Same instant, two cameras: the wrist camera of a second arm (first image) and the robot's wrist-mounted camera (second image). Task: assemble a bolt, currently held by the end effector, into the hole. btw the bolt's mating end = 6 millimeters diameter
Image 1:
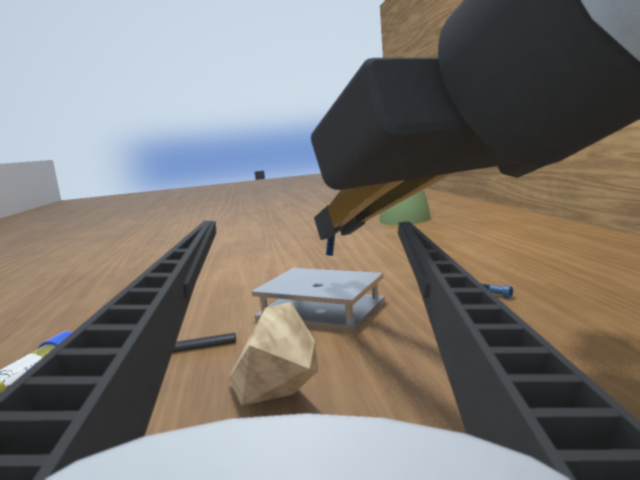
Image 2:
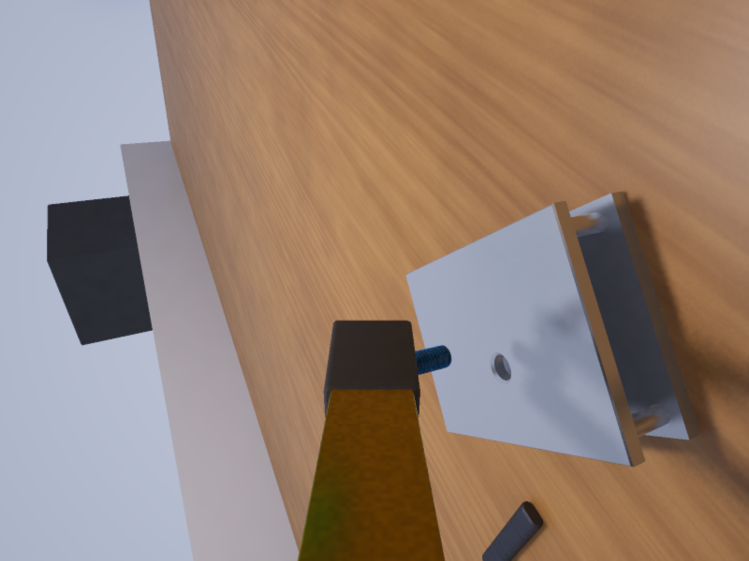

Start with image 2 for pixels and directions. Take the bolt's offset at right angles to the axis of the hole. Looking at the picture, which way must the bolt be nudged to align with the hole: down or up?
Down
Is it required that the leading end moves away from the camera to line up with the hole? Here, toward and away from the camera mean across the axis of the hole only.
Yes
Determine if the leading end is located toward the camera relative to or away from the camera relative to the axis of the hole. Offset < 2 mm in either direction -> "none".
Toward
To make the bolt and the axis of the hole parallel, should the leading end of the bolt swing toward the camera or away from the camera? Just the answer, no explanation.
Toward
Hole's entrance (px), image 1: [318, 284]
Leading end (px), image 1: [329, 255]
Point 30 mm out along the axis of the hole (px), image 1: [314, 244]
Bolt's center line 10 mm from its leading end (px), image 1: [330, 241]
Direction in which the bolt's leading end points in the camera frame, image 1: [-0.09, 0.97, 0.24]
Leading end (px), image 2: [444, 356]
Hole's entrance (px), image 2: [500, 368]
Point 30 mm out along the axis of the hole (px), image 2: [408, 398]
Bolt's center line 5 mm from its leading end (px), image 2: [429, 359]
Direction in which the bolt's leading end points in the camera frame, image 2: [0.83, -0.10, 0.54]
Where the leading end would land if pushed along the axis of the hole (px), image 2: [507, 337]
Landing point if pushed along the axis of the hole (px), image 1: [331, 281]
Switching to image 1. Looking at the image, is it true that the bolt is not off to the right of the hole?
No
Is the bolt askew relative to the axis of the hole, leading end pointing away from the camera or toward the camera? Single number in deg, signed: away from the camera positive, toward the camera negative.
+2.2
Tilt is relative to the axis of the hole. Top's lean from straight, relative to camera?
2.2° toward the camera.
